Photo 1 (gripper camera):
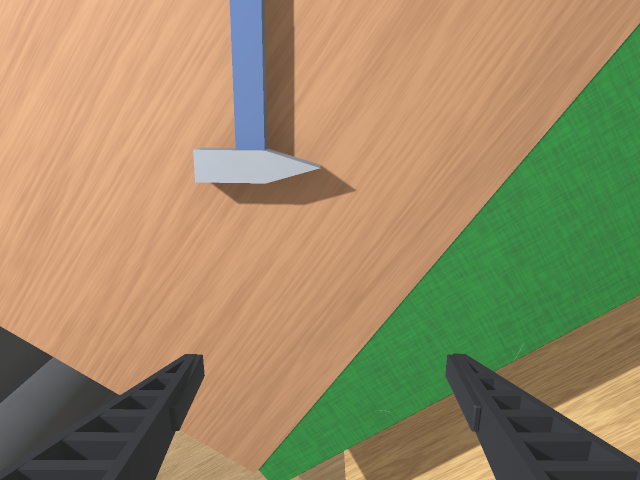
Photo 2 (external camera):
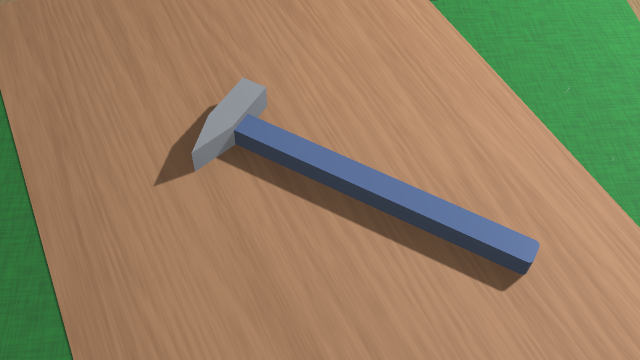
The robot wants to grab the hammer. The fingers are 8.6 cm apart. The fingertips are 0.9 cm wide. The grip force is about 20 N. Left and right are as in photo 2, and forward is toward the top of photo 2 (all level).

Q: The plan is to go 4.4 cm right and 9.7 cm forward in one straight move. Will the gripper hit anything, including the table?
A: No
